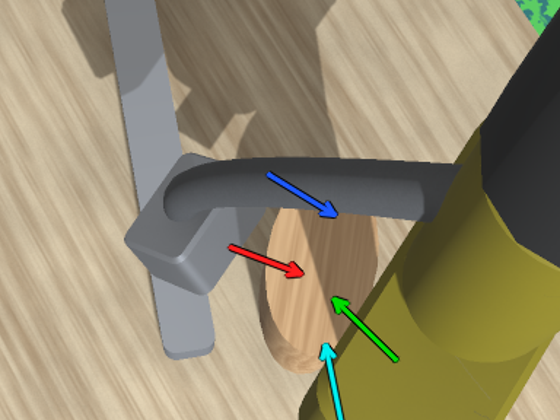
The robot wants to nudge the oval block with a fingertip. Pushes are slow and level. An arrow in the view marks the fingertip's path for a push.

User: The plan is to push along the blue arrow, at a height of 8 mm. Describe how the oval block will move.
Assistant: It slides, and turns clockwise by about 20° (seen from above).
